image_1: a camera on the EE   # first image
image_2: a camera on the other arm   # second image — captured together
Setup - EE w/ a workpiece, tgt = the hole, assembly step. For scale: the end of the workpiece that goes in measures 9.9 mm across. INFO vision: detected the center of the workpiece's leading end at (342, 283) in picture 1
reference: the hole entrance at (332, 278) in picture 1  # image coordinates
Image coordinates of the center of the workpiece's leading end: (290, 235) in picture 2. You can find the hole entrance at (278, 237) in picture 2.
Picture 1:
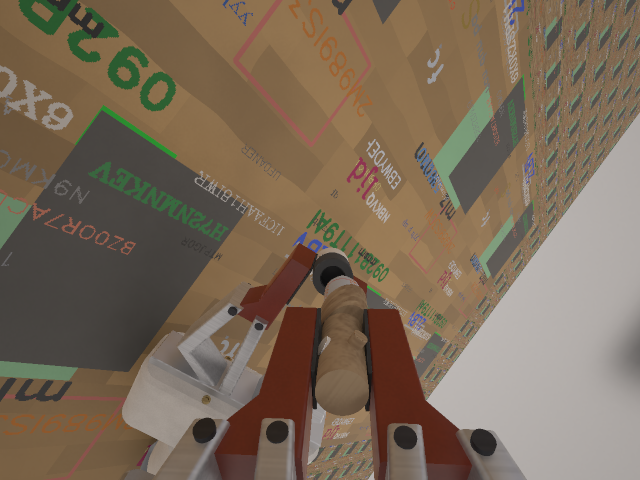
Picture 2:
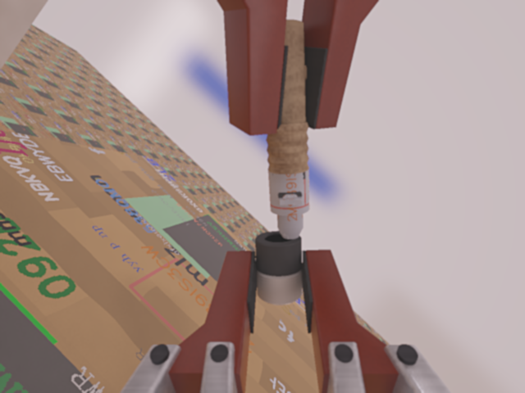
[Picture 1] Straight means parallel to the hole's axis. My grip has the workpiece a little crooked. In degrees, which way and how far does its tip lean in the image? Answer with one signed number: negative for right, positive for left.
-5°
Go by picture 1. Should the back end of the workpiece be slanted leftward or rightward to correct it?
It should be slanted rightward.
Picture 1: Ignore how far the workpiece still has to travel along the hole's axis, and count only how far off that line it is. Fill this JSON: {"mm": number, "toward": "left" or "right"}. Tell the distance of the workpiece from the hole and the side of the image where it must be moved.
{"mm": 4, "toward": "left"}
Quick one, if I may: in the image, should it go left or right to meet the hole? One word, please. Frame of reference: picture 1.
left
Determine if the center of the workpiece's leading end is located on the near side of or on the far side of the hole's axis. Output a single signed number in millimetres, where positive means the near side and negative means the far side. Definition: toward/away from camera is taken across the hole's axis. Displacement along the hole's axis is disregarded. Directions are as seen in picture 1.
-3
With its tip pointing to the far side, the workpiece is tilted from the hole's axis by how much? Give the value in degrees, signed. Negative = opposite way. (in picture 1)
-3
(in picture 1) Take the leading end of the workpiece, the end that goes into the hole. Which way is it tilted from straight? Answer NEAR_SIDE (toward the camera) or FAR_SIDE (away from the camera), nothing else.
NEAR_SIDE
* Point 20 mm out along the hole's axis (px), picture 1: (335, 293)
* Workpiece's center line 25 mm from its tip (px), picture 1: (342, 308)
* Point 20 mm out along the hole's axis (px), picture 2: (277, 186)
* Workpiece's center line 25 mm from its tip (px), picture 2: (288, 171)
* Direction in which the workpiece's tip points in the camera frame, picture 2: [0.06, 0.96, 0.29]
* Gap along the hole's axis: 0 mm
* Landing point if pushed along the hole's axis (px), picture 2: (290, 236)
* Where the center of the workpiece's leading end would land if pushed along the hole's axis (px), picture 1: (342, 283)
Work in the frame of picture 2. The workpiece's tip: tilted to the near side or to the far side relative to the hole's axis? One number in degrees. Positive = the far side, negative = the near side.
5
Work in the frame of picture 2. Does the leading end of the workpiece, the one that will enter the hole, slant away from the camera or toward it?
away
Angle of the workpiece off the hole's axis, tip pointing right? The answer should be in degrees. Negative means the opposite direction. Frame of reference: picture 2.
1
